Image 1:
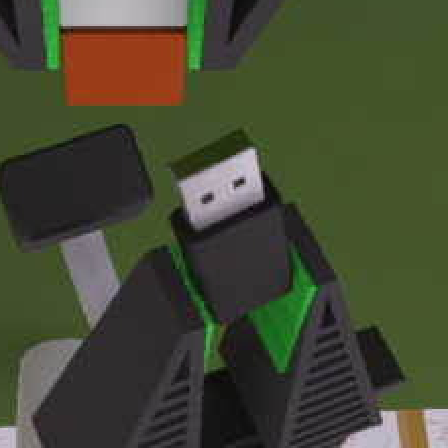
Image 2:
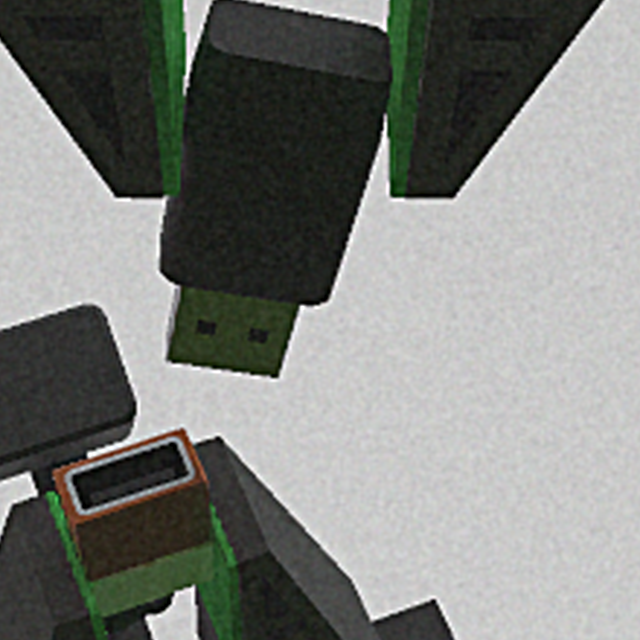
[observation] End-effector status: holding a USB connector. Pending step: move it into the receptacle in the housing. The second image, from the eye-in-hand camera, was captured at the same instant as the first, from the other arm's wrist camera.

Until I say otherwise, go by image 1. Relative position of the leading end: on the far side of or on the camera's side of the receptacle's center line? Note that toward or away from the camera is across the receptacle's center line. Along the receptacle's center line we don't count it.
camera's side

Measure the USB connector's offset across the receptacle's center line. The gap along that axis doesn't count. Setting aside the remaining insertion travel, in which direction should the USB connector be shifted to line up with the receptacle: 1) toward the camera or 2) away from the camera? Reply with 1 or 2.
2

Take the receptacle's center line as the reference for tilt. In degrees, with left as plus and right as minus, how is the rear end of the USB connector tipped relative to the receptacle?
-15°

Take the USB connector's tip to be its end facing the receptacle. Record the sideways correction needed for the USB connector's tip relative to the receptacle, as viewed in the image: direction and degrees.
Right, 15°

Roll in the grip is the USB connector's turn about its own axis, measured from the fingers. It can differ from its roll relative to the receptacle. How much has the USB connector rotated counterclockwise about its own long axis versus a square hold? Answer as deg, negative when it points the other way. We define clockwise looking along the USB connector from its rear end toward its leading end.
1

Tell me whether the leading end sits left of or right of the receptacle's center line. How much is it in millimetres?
right, 12.7 mm

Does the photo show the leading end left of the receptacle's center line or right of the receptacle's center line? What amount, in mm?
right, 12.7 mm

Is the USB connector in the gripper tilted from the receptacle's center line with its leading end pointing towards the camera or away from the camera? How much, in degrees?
away, 3 degrees

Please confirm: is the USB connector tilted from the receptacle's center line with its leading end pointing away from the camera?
yes

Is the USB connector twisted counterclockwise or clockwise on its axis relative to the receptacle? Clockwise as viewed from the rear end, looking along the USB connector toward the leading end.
clockwise
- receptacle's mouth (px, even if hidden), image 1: (123, 83)
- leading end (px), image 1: (210, 154)
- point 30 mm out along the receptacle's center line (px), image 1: (123, 211)
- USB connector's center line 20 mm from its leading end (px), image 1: (232, 237)
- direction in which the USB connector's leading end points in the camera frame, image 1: [-0.26, -0.46, -0.85]
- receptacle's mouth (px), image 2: (129, 475)
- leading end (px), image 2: (222, 356)
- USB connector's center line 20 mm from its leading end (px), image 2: (261, 201)
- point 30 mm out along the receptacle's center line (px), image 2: (96, 299)
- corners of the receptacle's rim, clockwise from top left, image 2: (69, 475), (175, 440), (190, 475), (83, 511)
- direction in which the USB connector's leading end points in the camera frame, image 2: [-0.20, 0.55, 0.81]
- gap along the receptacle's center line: 10.9 mm
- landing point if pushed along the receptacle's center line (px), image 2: (225, 415)
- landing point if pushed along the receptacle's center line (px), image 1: (217, 103)
